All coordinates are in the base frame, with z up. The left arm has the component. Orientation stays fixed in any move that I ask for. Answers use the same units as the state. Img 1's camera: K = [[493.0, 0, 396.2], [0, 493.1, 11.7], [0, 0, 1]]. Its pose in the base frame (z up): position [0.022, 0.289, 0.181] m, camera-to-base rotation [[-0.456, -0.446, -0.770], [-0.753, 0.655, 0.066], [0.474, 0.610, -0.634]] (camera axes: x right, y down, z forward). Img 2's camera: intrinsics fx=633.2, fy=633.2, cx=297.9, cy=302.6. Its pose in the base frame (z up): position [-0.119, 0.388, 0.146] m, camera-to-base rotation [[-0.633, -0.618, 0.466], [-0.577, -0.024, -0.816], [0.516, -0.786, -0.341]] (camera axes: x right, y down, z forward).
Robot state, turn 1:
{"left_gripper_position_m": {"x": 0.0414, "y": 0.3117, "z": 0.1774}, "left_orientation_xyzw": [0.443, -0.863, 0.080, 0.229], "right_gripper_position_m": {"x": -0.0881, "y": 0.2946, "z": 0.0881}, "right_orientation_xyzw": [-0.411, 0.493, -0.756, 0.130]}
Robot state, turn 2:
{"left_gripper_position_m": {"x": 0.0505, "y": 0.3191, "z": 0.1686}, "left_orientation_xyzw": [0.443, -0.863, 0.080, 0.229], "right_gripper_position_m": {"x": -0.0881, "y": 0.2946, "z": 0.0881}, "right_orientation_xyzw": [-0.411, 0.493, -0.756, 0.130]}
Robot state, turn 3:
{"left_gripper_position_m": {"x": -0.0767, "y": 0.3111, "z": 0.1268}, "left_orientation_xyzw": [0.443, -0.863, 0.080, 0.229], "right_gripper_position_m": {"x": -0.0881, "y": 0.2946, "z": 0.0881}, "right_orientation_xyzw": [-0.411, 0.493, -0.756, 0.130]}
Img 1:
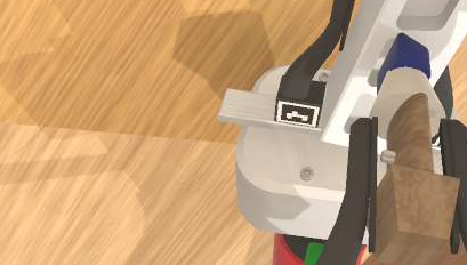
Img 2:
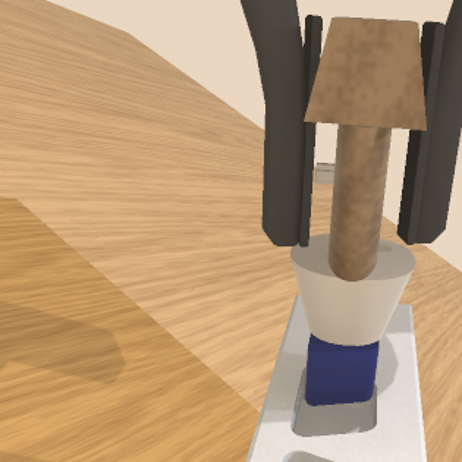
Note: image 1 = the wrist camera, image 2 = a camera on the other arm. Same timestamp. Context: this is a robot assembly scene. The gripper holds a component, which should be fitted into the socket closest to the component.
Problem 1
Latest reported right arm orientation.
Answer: [-0.411, 0.493, -0.756, 0.130]

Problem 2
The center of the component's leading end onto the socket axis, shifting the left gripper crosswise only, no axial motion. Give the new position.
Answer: {"x": -0.0792, "y": 0.3148, "z": 0.1263}
